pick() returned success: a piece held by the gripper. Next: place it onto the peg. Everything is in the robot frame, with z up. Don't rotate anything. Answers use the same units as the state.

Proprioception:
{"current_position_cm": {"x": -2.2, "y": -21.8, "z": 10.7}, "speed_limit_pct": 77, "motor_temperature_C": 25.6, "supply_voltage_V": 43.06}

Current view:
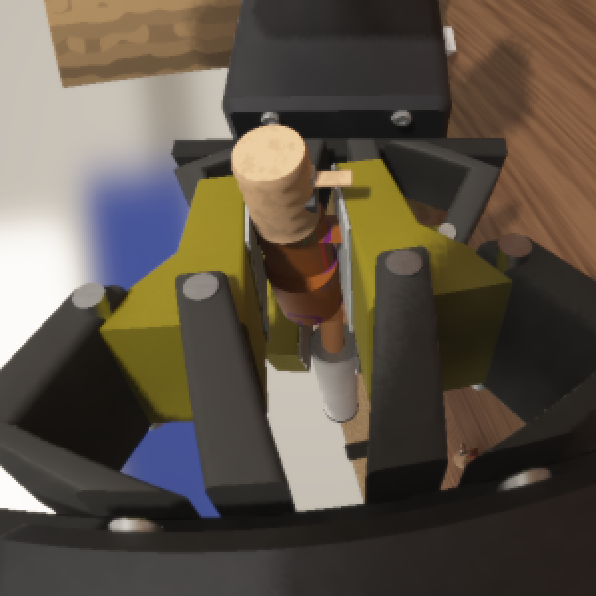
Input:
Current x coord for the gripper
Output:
-2.2
